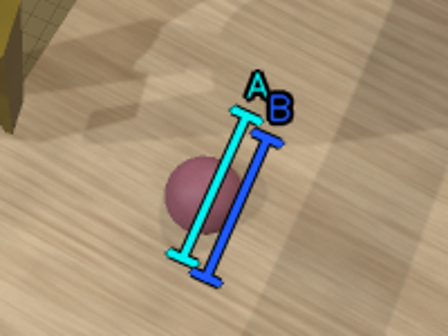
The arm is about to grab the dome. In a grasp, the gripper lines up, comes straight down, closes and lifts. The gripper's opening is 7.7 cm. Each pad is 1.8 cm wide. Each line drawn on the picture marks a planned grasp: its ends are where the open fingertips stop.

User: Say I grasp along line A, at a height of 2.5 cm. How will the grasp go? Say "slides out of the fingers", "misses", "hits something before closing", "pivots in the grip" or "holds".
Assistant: misses
